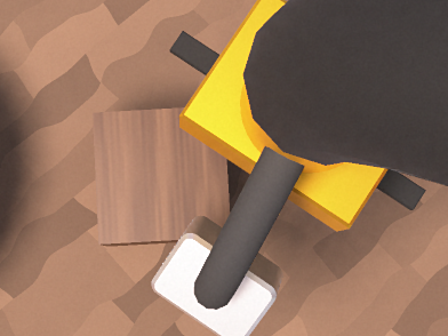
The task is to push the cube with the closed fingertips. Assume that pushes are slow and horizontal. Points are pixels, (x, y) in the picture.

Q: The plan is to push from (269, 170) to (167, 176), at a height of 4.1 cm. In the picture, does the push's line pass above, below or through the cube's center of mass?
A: Through it

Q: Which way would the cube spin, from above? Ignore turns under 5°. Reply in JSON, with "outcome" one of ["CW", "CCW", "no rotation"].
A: {"outcome": "no rotation"}
